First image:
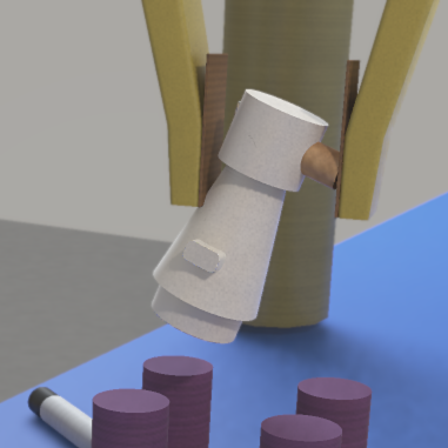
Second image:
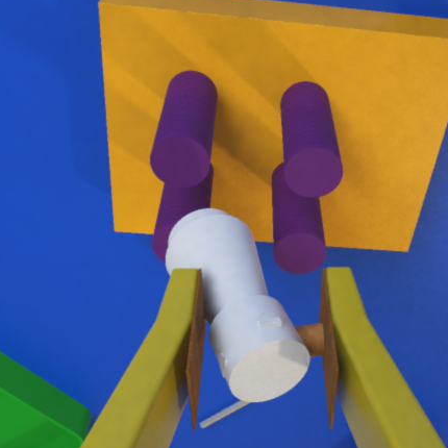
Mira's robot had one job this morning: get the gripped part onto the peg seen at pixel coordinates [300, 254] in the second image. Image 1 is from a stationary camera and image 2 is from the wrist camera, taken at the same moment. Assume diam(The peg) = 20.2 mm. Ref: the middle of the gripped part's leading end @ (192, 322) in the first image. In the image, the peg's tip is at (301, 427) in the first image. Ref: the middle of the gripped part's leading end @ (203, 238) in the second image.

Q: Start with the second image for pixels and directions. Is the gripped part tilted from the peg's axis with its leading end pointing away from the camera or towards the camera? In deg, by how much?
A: away, 1°
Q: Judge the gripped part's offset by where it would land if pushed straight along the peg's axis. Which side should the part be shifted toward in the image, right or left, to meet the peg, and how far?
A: Right, 34.5 mm
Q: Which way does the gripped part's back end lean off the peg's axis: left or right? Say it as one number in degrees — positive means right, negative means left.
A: 20
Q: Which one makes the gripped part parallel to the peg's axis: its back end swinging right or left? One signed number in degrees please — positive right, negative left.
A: -20
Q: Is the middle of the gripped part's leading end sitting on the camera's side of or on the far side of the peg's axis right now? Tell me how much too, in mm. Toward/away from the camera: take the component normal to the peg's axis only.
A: camera's side, 21.5 mm
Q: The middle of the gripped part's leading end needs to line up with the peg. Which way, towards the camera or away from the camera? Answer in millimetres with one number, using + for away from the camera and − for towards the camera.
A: 21.5
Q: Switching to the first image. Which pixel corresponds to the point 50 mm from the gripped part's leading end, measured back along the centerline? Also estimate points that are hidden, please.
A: (267, 151)
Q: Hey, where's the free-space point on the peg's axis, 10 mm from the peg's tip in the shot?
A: (304, 389)
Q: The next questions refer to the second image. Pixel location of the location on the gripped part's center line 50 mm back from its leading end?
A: (254, 340)
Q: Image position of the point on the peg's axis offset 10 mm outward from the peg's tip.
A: (301, 271)
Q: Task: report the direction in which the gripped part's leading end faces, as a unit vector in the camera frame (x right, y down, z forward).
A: [-0.37, -0.58, 0.73]
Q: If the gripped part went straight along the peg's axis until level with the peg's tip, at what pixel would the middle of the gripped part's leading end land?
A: (206, 207)
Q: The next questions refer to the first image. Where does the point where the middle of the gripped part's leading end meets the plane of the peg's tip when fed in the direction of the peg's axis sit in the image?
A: (189, 386)
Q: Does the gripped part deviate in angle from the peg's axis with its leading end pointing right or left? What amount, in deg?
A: left, 20°
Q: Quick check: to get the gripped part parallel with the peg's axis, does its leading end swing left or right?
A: right
